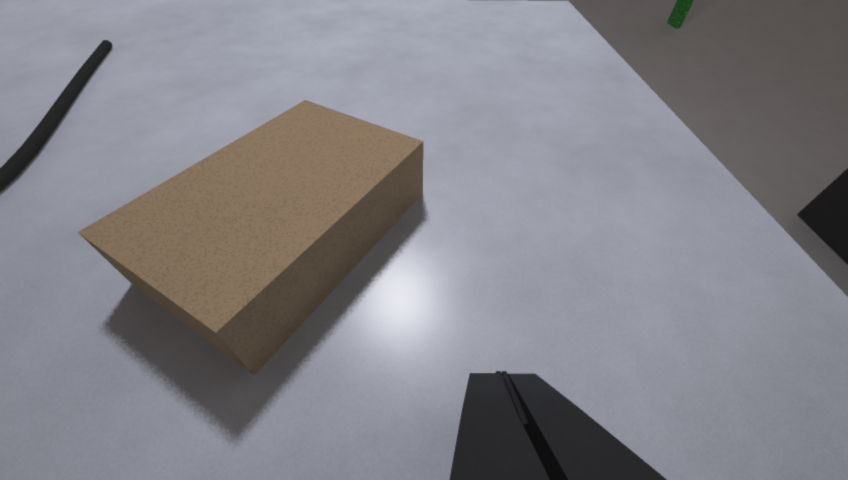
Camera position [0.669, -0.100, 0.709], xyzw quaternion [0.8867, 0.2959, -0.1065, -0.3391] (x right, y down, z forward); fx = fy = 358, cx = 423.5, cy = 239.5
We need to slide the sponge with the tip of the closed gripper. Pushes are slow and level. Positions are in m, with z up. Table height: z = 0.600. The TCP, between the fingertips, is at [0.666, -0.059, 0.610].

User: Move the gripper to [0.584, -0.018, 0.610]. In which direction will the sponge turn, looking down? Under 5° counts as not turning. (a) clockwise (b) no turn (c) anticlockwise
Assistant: c
